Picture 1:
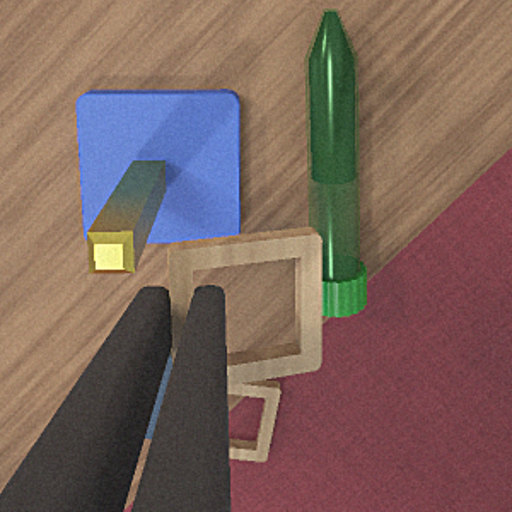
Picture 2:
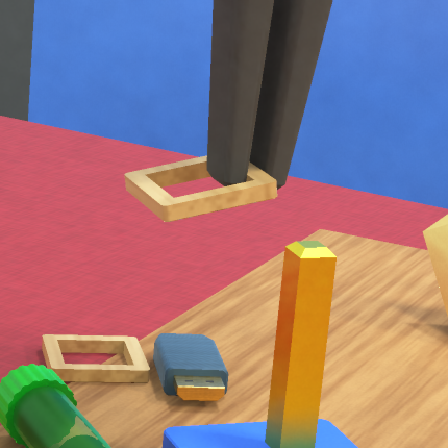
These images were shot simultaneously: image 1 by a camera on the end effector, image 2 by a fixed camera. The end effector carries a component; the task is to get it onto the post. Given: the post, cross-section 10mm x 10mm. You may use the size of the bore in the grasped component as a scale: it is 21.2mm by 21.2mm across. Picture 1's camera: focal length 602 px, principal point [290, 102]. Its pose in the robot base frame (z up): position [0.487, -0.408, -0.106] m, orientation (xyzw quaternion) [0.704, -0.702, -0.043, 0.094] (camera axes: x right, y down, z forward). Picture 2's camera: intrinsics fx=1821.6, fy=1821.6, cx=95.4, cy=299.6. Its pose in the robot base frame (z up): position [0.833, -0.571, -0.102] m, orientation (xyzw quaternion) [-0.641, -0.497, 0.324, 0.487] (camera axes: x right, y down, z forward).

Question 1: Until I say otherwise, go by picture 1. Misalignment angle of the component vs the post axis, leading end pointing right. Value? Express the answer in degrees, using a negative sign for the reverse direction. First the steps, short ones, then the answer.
Leading end at [244, 303]
10 mm back along its center line: [255, 329]
If it were straight, that would be at [244, 330]
The difference has a component of 9.8 px right
At about 5.3 px/mm, that's 9.8 / 5.3 = 1.8 mm
Its back end leans asin(1.8 / 10) = 10° that way, so its leading end points left
=> -10

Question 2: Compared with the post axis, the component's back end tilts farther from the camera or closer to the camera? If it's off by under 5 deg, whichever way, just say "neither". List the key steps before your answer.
Leading end at [244, 303]
10 mm back along its center line: [255, 329]
If it were straight, that would be at [244, 330]
The difference has a component of 2.6 px closer to the camera
At about 4.92 px/mm, that's 2.6 / 4.92 = 0.5 mm
Its back end leans asin(0.5 / 10) = 3° that way, so its leading end points farther from the camera
=> neither
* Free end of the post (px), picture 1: [108, 257]
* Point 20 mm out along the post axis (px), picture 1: [84, 304]
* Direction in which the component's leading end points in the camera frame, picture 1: [-0.26, -0.18, 0.95]
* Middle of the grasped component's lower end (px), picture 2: [200, 193]
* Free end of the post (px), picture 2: [311, 244]
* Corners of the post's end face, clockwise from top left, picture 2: [296, 241], [317, 240], [327, 247], [305, 248]
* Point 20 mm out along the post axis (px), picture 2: [320, 168]
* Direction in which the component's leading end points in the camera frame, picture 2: [0.12, 0.92, 0.37]
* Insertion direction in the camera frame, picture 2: [-0.07, 0.95, 0.32]
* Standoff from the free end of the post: 12.5 mm
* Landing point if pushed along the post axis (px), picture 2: [196, 241]
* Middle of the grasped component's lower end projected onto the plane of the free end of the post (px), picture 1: [245, 273]
